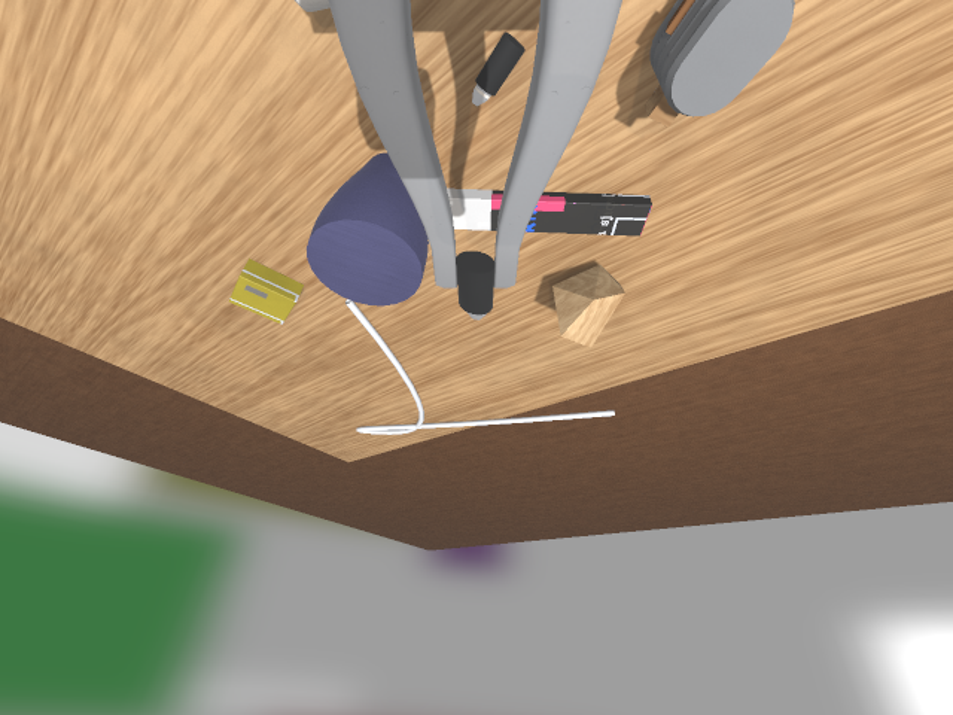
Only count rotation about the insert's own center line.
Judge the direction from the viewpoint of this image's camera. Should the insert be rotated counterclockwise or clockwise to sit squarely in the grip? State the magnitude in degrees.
counterclockwise, 16 deg

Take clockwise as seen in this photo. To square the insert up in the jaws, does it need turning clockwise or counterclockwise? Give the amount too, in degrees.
counterclockwise, 16 deg

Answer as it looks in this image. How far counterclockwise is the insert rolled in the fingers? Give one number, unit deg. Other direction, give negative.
-16
